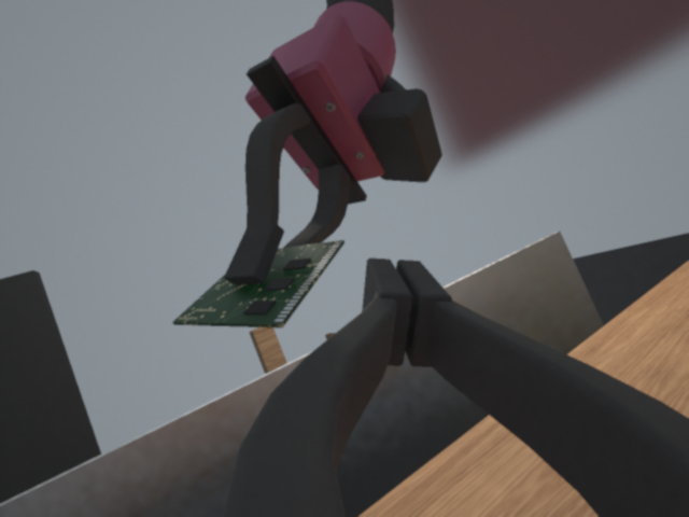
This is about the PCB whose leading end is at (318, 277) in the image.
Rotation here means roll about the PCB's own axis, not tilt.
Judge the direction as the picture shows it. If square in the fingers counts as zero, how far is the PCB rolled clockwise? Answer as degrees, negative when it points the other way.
24
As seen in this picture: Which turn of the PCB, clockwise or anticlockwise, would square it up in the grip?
Anticlockwise
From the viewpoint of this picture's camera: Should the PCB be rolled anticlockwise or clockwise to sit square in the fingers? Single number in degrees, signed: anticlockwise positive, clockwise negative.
24
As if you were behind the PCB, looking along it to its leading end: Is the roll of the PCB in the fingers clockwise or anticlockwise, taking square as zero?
Anticlockwise
